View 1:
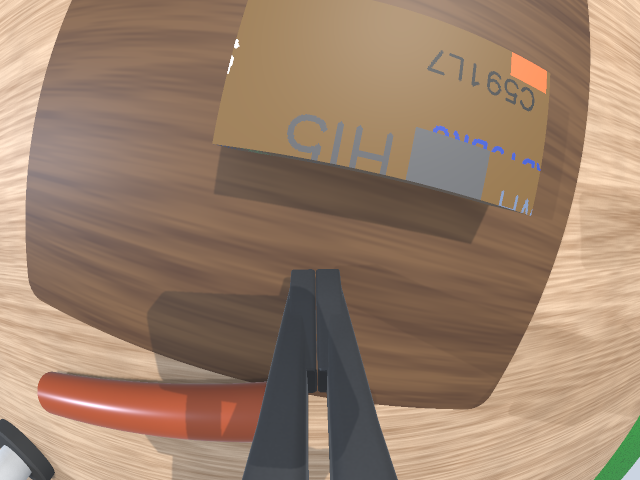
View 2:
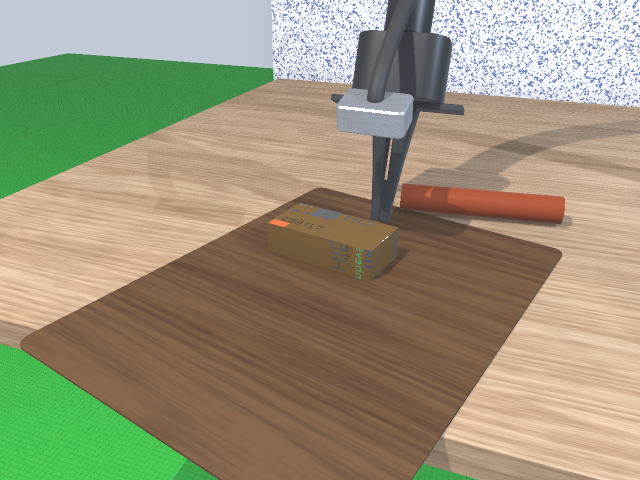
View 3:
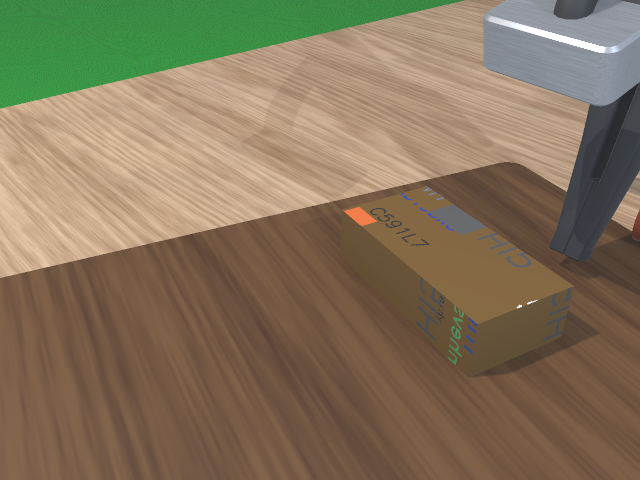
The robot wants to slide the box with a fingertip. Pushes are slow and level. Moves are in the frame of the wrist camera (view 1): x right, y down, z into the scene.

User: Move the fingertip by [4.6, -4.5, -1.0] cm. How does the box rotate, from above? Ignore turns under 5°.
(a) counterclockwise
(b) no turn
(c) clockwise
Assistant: a

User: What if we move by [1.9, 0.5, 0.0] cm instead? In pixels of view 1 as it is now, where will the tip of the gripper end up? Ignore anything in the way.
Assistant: [367, 295]

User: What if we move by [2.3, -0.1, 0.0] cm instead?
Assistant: [379, 280]

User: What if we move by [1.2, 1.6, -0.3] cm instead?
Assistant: [349, 327]
